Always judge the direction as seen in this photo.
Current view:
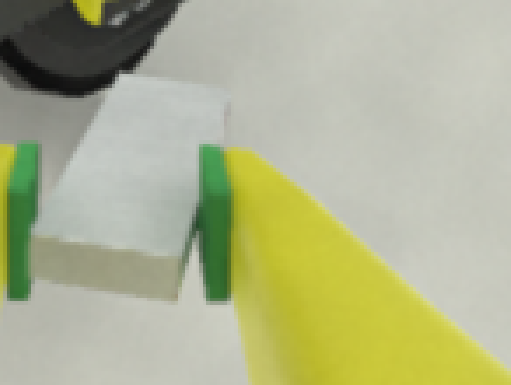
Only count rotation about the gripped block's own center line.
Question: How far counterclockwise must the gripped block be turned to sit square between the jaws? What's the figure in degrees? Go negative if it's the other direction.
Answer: 5.1
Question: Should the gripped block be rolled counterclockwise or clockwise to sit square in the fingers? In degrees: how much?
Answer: counterclockwise, 5.1°
